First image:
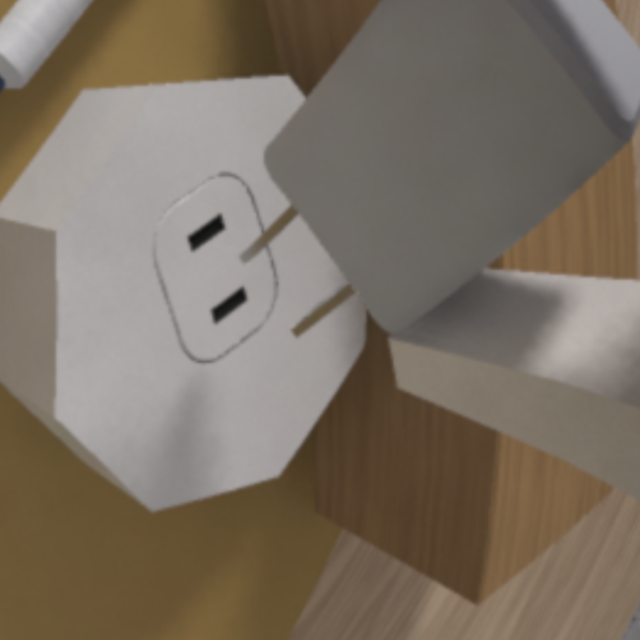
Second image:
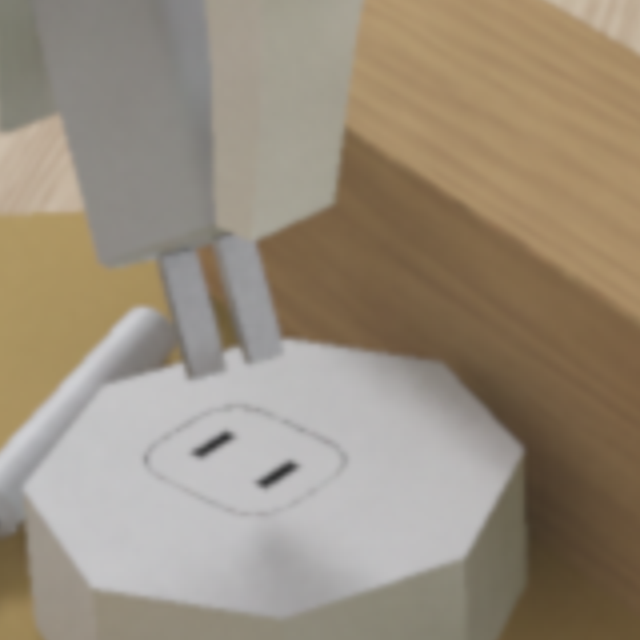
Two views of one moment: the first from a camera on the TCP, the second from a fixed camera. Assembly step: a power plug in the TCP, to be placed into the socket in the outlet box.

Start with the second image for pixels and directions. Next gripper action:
Swing the power plug's back end 11° right and 33° towards the camera, pivoting on its tip. Shift the power plug 0.5 mm right and 0.5 mm away from the camera. Then push it straight in.
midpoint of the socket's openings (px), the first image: (218, 269)
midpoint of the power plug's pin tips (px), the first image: (278, 287)
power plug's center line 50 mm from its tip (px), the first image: (504, 62)
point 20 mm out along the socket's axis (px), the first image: (300, 289)
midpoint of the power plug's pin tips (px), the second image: (236, 368)
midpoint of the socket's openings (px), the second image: (245, 459)
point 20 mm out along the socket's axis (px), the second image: (238, 342)
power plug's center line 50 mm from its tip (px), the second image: (147, 32)
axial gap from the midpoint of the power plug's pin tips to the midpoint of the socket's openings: 15.9 mm
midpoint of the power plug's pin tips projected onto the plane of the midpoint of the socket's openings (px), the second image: (241, 461)
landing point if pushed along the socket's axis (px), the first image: (215, 271)
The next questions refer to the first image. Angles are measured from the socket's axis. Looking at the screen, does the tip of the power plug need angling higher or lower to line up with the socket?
Higher
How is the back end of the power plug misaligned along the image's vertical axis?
Tilted up
